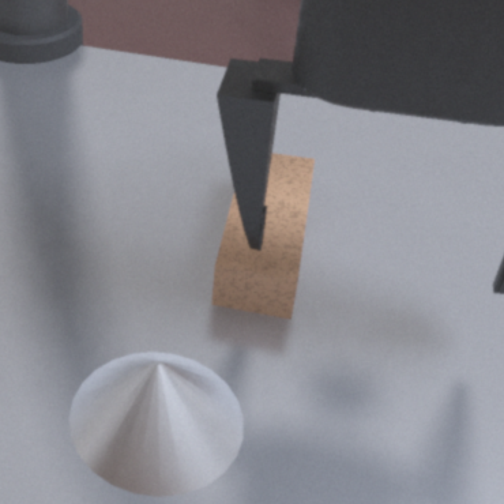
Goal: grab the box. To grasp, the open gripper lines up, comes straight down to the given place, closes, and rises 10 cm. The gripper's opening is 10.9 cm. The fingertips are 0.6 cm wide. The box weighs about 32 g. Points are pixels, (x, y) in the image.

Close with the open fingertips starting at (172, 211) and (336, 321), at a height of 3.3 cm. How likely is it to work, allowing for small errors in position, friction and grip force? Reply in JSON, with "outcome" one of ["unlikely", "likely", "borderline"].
{"outcome": "unlikely"}
